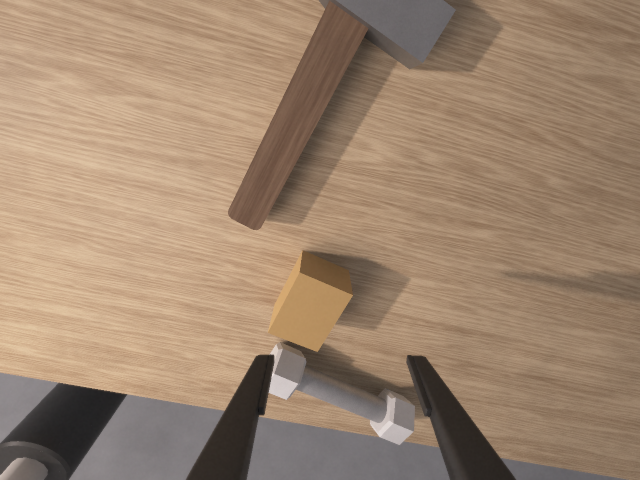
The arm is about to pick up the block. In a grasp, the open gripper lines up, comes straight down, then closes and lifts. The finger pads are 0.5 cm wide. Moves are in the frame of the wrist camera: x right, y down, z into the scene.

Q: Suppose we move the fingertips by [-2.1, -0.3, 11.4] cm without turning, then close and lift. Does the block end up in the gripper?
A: Yes

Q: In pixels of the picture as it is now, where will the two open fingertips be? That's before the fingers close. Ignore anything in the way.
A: [269, 303] and [344, 303]

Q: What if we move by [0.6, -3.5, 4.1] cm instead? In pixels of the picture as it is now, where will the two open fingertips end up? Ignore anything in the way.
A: [294, 276] and [397, 277]

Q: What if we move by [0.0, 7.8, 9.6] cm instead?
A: [292, 407] and [372, 408]
